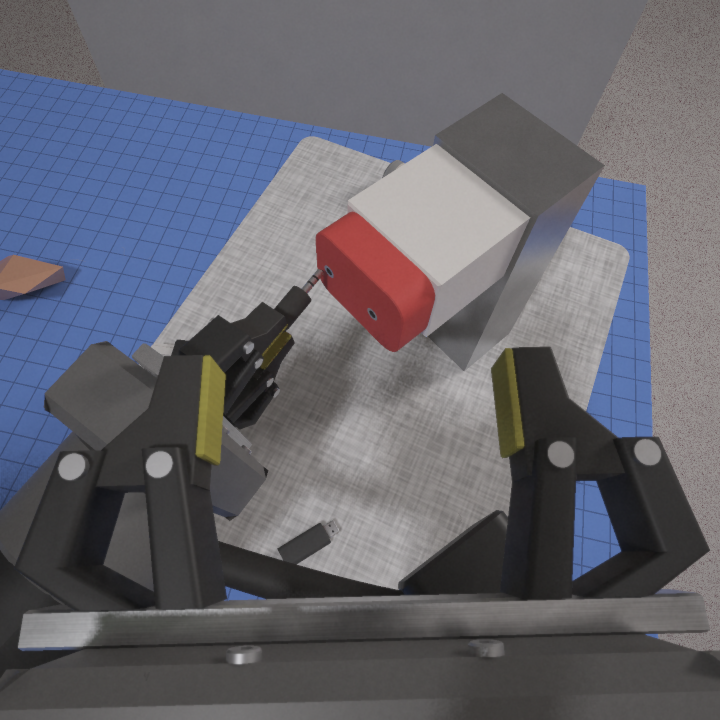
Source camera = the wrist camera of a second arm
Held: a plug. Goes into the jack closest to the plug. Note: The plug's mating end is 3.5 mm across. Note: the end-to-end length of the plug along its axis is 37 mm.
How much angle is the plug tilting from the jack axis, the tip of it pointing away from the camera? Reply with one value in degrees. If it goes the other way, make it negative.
1

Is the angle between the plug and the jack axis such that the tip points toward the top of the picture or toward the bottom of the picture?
up

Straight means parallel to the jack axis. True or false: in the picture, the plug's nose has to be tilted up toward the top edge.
False

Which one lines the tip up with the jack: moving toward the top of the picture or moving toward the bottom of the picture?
down
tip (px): (321, 270)
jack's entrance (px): (329, 271)
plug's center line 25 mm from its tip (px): (286, 312)
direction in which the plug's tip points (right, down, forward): [0.58, -0.76, 0.28]
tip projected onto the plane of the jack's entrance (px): (326, 267)
